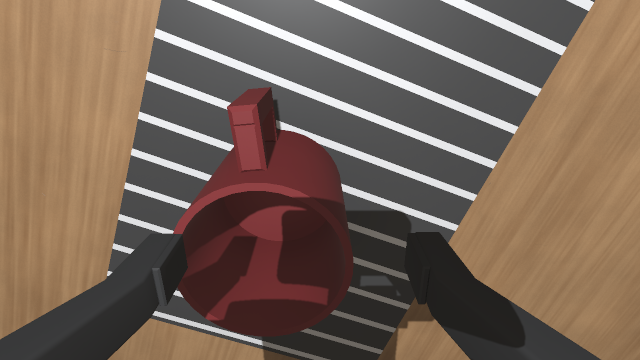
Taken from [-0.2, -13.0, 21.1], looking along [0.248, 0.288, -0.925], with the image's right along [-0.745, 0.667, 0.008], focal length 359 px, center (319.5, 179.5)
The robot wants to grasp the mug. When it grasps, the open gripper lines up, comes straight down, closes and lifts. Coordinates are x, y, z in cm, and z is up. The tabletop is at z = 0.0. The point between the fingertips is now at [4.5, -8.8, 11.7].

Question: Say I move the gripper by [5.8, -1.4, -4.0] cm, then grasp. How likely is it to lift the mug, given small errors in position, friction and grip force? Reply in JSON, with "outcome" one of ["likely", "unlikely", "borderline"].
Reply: {"outcome": "likely"}

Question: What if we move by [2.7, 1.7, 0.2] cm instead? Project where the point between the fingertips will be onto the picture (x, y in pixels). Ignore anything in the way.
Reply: [271, 333]

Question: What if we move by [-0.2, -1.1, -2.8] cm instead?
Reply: [283, 186]

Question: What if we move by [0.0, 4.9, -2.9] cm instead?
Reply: [378, 283]

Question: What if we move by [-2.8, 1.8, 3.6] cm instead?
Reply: [438, 323]
